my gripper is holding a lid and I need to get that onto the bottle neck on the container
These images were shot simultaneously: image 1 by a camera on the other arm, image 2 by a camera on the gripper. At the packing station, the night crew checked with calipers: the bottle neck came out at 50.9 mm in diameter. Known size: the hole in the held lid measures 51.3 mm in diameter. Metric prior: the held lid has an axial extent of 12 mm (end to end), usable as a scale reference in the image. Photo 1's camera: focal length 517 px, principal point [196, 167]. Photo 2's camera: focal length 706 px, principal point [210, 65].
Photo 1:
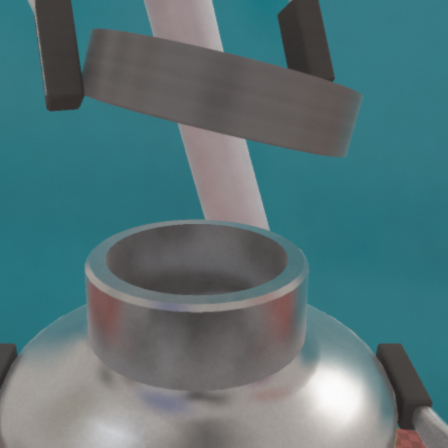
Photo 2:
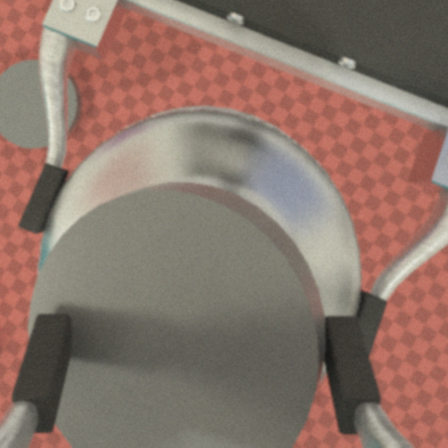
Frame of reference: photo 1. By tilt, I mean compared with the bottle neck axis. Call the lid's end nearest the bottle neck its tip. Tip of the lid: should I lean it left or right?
Right.

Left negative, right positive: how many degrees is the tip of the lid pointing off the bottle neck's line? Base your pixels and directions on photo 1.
-13.5°

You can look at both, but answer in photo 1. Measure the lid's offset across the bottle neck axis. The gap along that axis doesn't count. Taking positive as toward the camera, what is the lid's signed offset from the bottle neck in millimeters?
+6.0 mm

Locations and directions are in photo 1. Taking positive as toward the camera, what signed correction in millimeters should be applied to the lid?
-6.0 mm

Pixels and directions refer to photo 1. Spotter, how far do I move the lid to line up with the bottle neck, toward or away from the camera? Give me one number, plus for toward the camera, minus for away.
-6.0 mm

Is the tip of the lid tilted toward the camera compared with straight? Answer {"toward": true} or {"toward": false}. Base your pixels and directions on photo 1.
{"toward": true}

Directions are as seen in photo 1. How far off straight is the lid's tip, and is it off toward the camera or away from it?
5.1°, toward the camera

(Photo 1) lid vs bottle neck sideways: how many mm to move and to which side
3.2 mm, left
